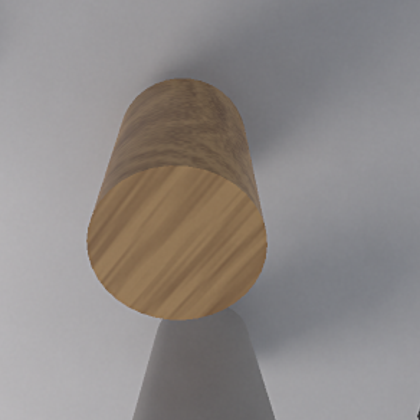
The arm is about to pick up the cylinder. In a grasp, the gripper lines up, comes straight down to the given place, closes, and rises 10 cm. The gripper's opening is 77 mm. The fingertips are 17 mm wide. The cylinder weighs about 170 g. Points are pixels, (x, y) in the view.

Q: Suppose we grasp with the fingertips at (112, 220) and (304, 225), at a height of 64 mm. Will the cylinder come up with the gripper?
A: No.
